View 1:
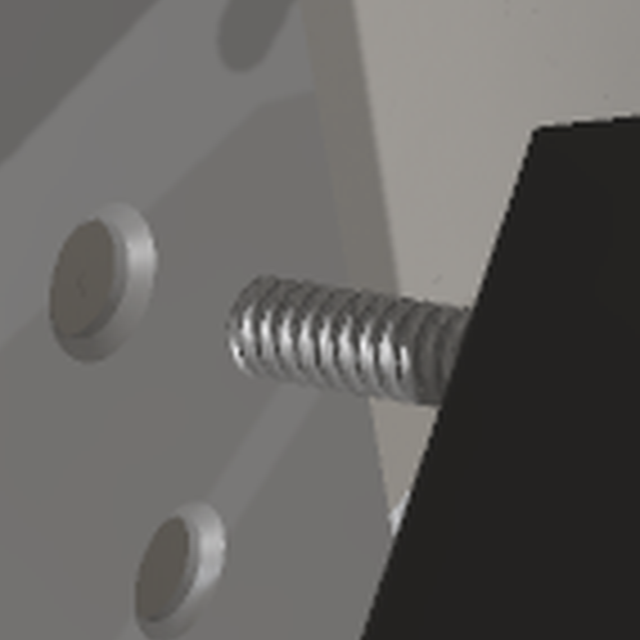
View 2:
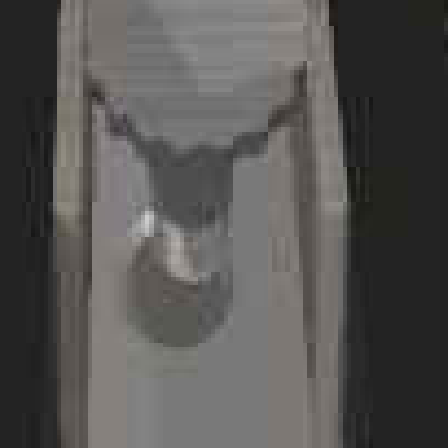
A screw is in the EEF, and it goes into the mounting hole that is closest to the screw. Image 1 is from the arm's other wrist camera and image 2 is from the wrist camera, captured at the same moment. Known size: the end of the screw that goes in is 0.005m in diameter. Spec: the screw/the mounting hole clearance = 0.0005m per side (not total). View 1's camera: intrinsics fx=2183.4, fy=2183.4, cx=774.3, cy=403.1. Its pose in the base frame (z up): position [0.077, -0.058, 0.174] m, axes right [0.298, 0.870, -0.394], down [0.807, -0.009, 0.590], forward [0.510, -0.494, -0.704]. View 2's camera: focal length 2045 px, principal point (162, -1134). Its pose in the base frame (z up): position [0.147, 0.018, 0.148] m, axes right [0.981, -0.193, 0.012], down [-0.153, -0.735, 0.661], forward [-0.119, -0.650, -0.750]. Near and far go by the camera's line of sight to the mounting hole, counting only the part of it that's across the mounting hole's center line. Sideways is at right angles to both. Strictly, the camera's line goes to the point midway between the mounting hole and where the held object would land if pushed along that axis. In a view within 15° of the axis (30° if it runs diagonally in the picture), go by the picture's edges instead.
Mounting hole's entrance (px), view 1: (103, 283)
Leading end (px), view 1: (257, 326)
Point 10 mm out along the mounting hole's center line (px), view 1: (275, 329)
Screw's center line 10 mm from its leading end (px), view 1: (435, 354)
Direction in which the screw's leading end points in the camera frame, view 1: [-0.91, -0.15, 0.39]
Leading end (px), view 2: (190, 238)
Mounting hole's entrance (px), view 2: (174, 275)
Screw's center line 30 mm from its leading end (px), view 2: (194, 67)
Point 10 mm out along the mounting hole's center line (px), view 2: (193, 229)
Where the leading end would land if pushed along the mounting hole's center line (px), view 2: (173, 280)
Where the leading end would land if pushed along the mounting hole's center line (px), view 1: (100, 283)
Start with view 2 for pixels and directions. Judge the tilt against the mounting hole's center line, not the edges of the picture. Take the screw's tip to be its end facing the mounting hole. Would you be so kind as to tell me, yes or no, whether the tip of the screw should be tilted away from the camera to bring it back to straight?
No
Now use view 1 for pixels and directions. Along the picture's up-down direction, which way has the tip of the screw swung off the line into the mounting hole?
Downward
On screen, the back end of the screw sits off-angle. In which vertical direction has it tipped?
Up
